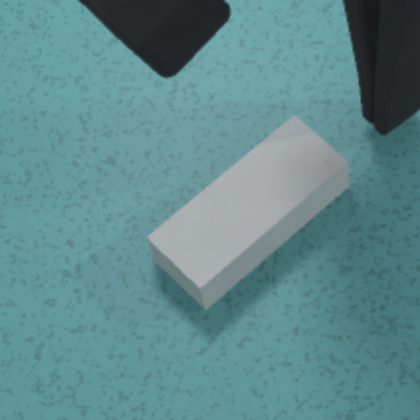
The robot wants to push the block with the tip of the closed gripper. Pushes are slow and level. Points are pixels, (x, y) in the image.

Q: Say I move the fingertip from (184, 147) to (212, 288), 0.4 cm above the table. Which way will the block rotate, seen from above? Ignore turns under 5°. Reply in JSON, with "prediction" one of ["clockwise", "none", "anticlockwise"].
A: {"prediction": "anticlockwise"}

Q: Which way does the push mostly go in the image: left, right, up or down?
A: down
